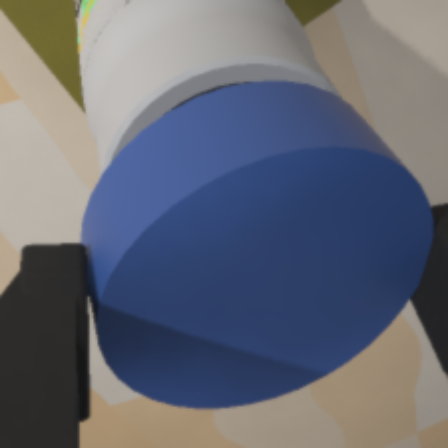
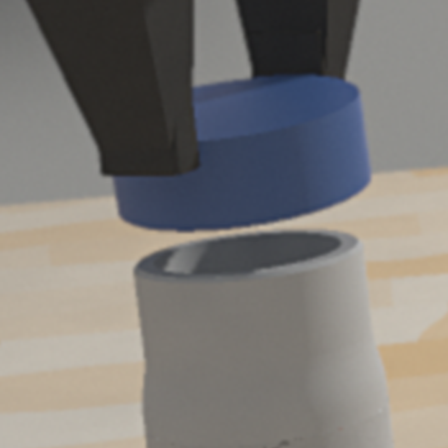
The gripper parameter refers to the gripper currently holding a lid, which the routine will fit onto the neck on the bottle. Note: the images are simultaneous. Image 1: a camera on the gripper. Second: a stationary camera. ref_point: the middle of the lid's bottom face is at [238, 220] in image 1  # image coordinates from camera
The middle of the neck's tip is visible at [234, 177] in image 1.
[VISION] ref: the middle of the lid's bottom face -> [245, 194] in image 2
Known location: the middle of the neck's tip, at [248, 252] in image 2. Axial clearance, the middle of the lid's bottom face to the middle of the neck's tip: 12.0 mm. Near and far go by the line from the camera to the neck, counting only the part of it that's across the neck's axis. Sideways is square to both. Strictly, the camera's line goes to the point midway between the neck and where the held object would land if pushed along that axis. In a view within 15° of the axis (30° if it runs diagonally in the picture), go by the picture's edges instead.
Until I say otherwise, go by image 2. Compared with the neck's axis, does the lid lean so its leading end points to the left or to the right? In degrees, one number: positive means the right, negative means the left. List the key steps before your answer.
Leading end at [245, 194]
10 mm back along its center line: [238, 148]
If it were straight, that would be at [240, 147]
The difference has a component of 1.8 px to the left
At about 4.86 px/mm, that's 1.8 / 4.86 = 0.4 mm
Its rear end leans asin(0.4 / 10) = 2° that way, so its leading end points to the right
Final answer: 2
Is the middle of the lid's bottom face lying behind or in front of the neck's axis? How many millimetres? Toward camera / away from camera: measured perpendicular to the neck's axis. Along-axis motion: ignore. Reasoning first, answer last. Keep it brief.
Image 2: leading end at [245, 194], neck at [248, 252]
Image 1: leading end at [238, 220], neck at [234, 177]
Let g be the gap along the axis, d the offset away from image 2's camera, and s the offset to the right in image 2
s ≈ 0.9 mm
In image 2 it looks 12.1 mm out along the axis: 0.98 g + 0.19 d = 12.1
In image 1 it looks -1.8 mm across the axis (right is positive): -0.98 d - 0.18 s = -1.8
Solving: g = 12.0 mm, d = 1.7 mm
Final answer: 1.7 mm behind
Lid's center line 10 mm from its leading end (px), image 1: [256, 259]
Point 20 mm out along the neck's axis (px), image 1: [259, 250]
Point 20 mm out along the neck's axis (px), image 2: [237, 158]
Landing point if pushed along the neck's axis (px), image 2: [252, 250]
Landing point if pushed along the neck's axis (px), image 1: [223, 178]
